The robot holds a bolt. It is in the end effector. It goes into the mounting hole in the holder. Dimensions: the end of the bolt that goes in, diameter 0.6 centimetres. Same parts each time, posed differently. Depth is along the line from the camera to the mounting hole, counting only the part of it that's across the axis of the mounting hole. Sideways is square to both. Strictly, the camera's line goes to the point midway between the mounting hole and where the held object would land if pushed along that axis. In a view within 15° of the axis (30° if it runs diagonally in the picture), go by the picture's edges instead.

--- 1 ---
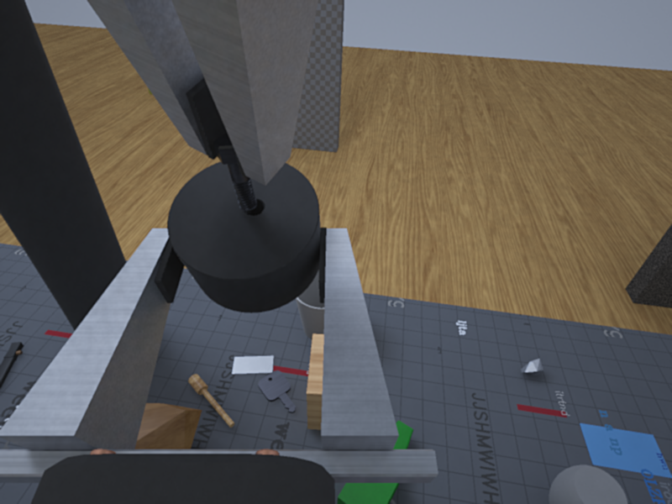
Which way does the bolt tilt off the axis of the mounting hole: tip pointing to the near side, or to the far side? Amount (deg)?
near side, 18°

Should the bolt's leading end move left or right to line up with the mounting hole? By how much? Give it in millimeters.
right, 1.7 mm
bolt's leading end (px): [248, 206]

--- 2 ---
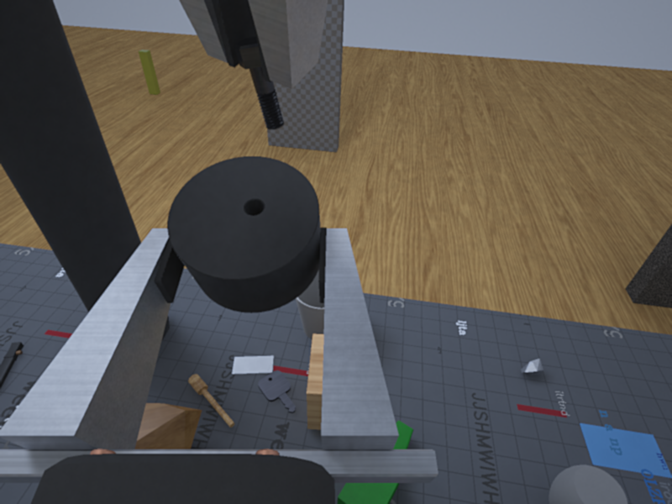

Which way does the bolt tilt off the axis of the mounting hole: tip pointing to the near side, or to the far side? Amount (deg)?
near side, 20°

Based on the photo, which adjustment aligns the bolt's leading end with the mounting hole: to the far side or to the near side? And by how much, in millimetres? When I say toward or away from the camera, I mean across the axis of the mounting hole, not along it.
near side, 12.2 mm

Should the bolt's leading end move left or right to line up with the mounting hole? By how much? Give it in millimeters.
left, 12.6 mm
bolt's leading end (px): [275, 125]

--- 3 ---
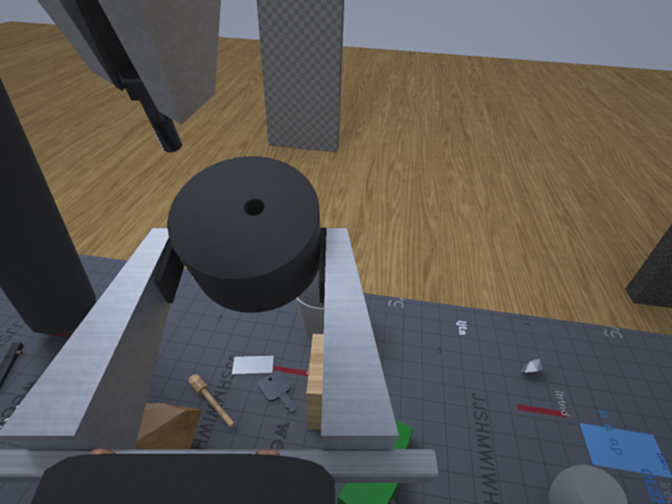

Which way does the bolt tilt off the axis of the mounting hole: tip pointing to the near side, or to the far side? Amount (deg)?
near side, 5°

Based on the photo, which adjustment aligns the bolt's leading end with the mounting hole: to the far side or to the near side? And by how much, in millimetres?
near side, 14.2 mm

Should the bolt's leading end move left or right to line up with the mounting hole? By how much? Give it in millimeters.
right, 16.6 mm
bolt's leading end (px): [172, 146]

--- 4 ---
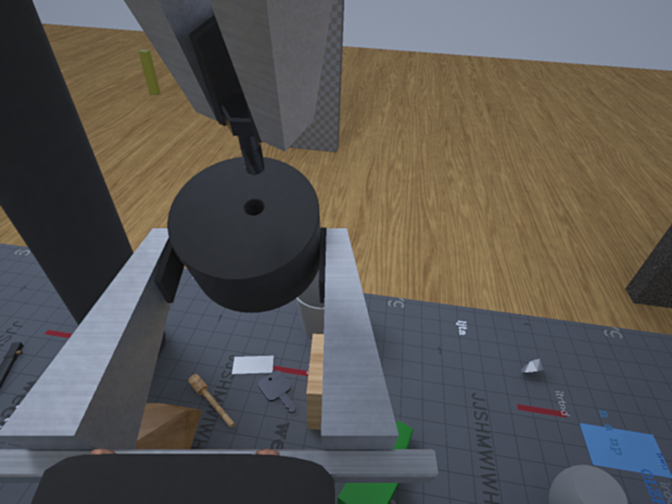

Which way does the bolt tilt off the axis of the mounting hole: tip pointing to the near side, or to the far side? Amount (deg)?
far side, 5°

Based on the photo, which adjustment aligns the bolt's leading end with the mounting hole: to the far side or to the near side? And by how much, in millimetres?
near side, 0.1 mm

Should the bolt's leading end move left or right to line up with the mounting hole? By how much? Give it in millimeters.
left, 3.7 mm
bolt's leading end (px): [255, 167]
